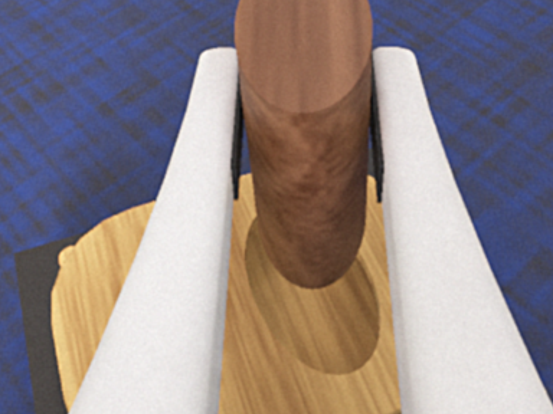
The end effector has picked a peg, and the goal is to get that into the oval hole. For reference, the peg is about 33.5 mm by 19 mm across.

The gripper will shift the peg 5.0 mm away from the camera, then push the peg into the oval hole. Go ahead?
No. That move goes the wrong way. Turn the peg 21.4° counterclockwise, as seen from its rear end. Shift the peg 5.0 mm toward the camera. Then slide it straight in.
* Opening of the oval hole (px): x=310, y=279
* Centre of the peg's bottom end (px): x=310, y=201
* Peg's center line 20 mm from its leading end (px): x=307, y=127
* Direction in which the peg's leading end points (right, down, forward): [0.12, 0.74, 0.67]
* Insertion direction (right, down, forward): [0.09, 0.74, 0.66]
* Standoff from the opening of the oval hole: 17.2 mm
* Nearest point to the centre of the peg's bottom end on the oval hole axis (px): x=310, y=226
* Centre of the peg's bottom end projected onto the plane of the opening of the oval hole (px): x=310, y=255
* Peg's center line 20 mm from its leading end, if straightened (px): x=311, y=126
